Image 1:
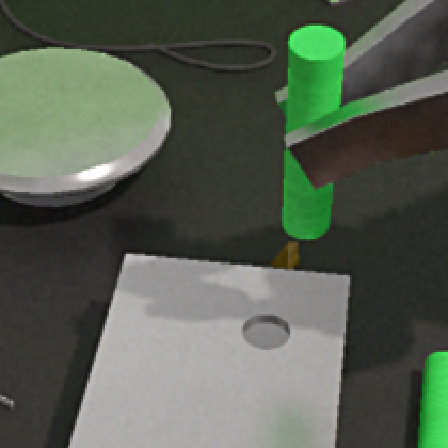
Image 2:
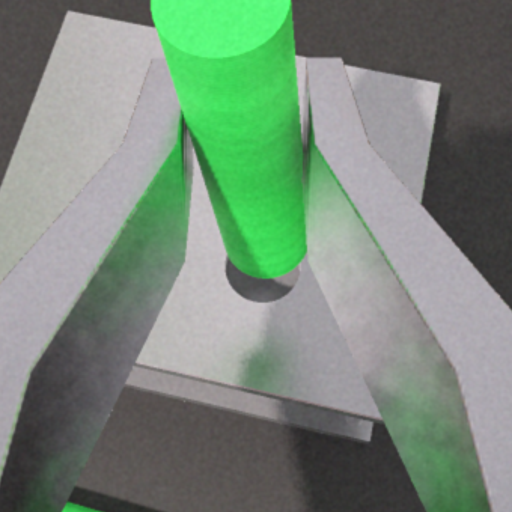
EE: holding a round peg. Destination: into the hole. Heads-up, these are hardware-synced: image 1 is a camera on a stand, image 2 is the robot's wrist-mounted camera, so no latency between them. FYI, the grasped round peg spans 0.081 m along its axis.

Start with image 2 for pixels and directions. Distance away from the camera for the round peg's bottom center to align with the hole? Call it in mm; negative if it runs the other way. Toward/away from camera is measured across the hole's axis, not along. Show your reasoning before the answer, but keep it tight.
Image 2: bottom at (266, 237), hole at (262, 266)
Image 1: bottom at (305, 222), hole at (266, 331)
Let g be the gap along the axis, d the offset away from image 2's camera, and s the offset to the right in image 2
s ≈ 0.8 mm
In image 2 it looks 5.9 mm out along the axis: 0.32 g + 0.95 d = 5.9
In image 1 it looks 41.9 mm out along the axis: 0.69 g - 0.08 d + 0.72 s = 41.9
Solving: g = 58.3 mm, d = -13.4 mm
Answer: +13.4
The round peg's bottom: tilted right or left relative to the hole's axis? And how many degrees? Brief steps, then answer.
Bottom at (266, 237)
50 mm back along its center line: (243, 119)
If it were straight, that would be at (270, 126)
The difference has a component of 27.2 px left
At about 6.4 px/mm, that's 27.2 / 6.4 = 4.2 mm
Its tail end leans asin(4.2 / 50) = 5° that way, so its bottom points right
Answer: 5° right
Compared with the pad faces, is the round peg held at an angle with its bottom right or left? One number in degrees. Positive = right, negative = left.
+5
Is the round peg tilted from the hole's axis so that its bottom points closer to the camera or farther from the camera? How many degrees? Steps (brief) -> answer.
If it were straight, the round peg would be seen about 20° from end-on
It's seen about 22° from end-on
Its tail end leans 22 - 20 = 2° farther from the camera, so its bottom points closer to the camera
Answer: 2° closer
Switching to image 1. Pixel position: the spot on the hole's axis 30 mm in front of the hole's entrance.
(268, 279)
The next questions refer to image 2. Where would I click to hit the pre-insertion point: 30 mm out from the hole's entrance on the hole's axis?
(263, 226)
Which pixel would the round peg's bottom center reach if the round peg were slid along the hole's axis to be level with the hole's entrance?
(263, 314)
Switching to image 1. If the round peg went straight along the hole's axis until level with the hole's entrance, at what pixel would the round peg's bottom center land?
(297, 329)
